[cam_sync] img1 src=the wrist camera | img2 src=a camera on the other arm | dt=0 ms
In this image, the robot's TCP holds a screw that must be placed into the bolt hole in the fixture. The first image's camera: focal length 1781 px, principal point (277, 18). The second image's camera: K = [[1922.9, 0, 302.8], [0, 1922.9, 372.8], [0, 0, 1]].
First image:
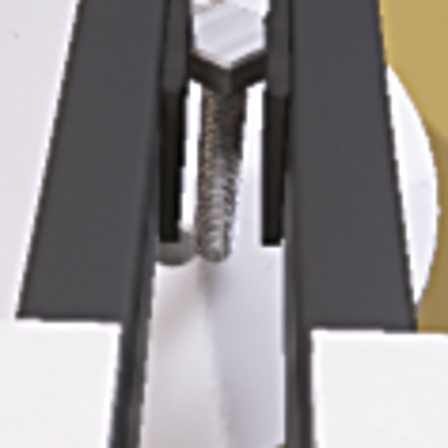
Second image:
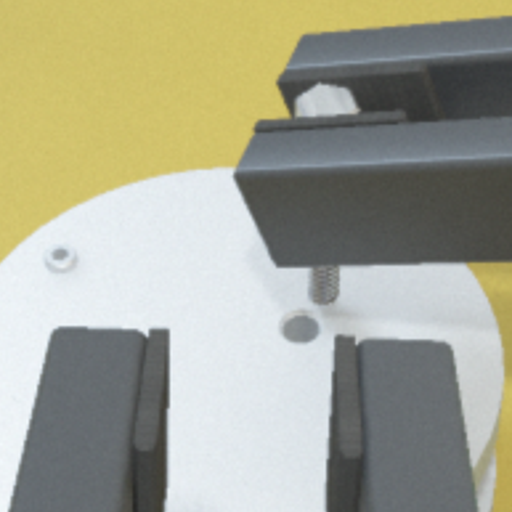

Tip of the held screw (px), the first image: (213, 246)
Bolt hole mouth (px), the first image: (172, 243)
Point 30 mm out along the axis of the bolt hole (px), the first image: (173, 74)
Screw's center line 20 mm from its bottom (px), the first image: (221, 141)
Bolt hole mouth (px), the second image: (301, 326)
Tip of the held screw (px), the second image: (323, 295)
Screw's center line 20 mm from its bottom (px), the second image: (325, 198)
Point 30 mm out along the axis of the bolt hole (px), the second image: (295, 181)
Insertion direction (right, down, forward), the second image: [0.03, 0.65, 0.76]
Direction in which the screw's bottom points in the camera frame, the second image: [-0.01, 0.65, 0.76]
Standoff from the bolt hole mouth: 3 mm
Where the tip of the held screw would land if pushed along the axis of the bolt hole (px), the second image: (323, 306)
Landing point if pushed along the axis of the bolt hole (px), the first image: (213, 259)
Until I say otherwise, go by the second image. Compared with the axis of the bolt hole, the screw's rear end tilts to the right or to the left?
Right
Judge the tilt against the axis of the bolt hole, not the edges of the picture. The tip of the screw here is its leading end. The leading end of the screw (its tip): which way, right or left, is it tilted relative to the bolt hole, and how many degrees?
Left, 2.0°
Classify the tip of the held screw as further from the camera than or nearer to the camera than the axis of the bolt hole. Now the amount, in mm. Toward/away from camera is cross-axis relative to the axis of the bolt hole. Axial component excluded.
4 mm further
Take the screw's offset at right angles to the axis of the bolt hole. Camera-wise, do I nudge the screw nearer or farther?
nearer
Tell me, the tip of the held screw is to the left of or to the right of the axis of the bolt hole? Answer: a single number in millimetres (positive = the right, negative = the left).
+3
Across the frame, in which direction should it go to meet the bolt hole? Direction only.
left
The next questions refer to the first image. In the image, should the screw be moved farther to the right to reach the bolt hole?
No
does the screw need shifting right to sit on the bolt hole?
no
